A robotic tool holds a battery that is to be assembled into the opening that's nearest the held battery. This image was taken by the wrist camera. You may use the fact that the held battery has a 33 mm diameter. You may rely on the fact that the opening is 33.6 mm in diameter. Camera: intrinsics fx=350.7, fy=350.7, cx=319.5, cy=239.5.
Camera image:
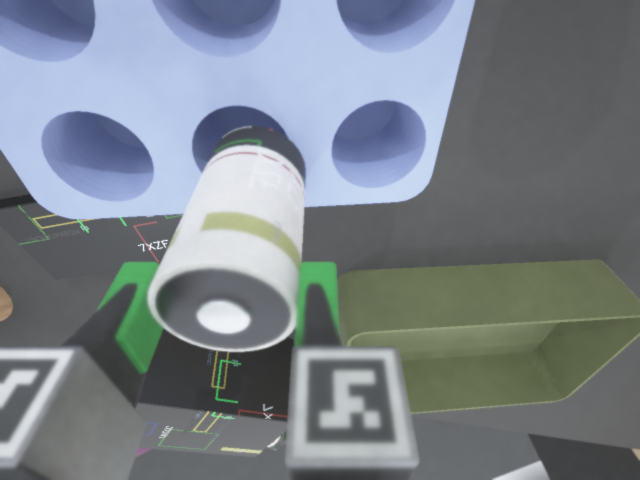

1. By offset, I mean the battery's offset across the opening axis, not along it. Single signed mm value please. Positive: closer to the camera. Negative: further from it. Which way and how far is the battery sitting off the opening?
-4
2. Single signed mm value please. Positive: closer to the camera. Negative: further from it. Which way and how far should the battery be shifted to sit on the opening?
4
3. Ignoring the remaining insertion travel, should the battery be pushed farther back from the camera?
No.
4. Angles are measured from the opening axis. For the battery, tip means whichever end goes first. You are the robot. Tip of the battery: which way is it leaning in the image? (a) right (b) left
a
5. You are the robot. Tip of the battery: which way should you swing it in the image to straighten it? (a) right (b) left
b
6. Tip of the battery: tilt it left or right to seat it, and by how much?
Left by 5°
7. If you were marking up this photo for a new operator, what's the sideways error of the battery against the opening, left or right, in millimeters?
Right, 6 mm
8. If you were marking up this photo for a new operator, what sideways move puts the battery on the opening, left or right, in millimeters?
Left, 6 mm
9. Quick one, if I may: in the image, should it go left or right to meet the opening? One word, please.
left
